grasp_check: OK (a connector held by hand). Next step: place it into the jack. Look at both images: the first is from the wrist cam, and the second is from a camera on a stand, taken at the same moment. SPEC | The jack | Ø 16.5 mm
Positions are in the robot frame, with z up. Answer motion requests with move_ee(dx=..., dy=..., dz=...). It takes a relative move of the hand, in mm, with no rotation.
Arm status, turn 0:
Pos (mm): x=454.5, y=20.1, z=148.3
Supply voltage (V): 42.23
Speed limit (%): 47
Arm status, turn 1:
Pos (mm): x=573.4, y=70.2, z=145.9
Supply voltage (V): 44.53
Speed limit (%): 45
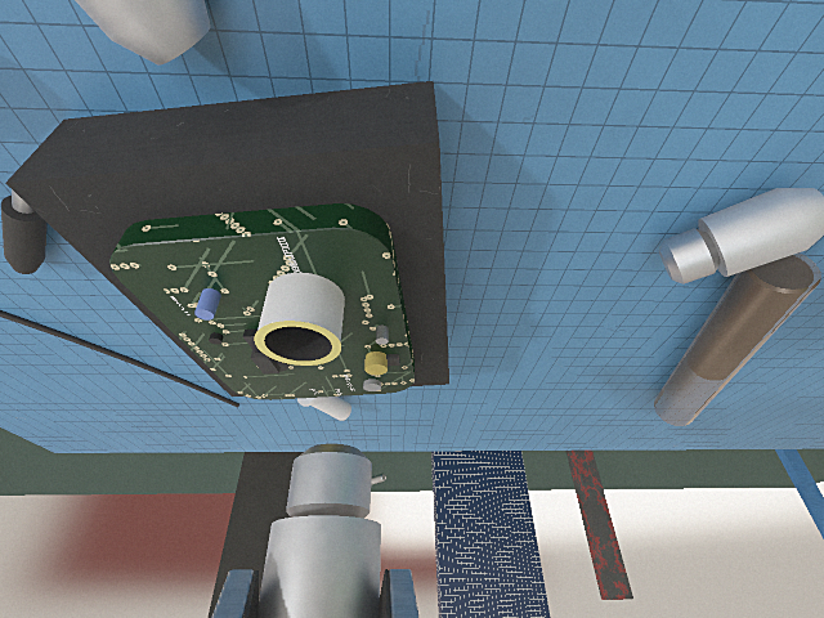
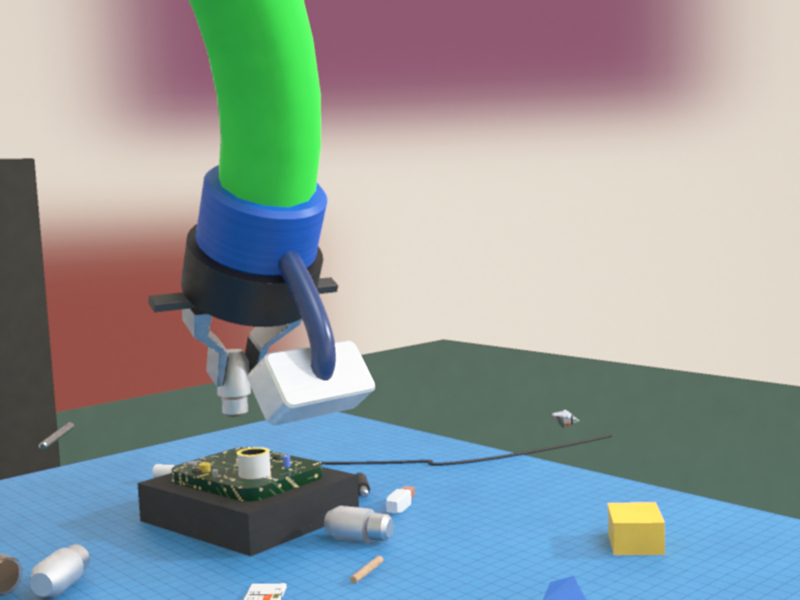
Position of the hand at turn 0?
x=454.5, y=20.1, z=148.3

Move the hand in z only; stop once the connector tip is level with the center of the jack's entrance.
move_ee(dx=0.0, dy=0.0, dz=-26.4)

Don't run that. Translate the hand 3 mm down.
move_ee(dx=0.0, dy=0.0, dz=-3.0)
